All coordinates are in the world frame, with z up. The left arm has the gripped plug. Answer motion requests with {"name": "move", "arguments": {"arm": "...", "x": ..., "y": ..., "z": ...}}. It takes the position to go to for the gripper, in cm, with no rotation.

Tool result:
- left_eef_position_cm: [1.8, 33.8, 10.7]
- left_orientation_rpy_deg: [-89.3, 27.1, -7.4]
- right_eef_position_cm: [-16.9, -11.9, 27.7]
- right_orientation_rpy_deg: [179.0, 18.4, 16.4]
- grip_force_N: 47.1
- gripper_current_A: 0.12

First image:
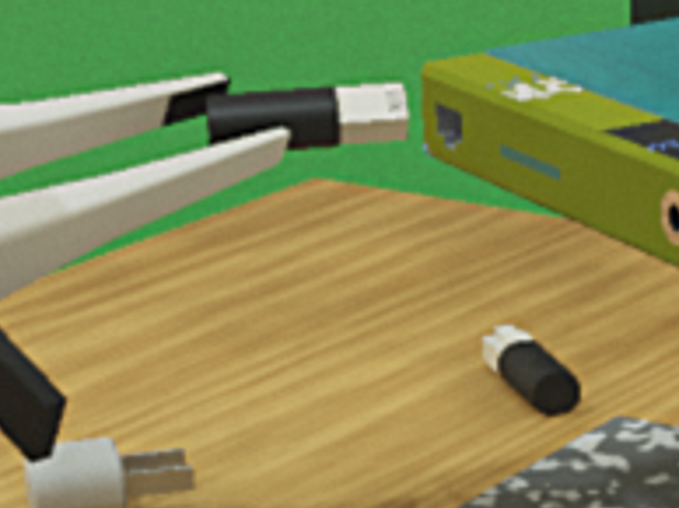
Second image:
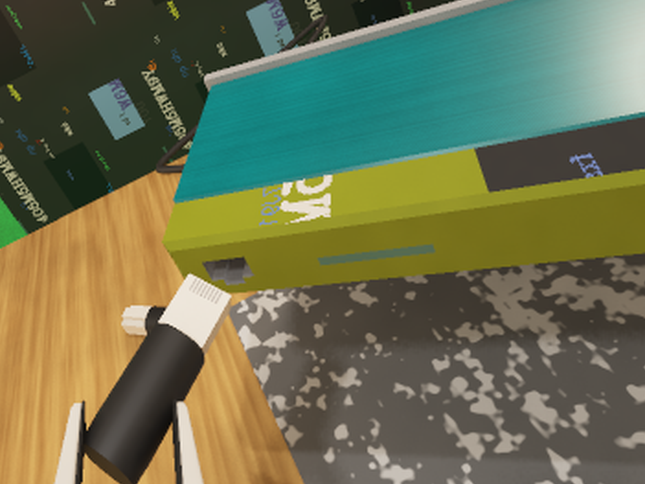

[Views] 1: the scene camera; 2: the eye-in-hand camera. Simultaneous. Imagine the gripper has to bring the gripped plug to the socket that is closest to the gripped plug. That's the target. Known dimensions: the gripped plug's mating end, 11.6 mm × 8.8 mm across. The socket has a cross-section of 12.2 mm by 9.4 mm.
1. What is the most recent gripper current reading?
0.12 A
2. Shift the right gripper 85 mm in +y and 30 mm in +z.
{"name": "move", "arguments": {"arm": "right", "x": -16.9, "y": -3.4, "z": 30.7}}
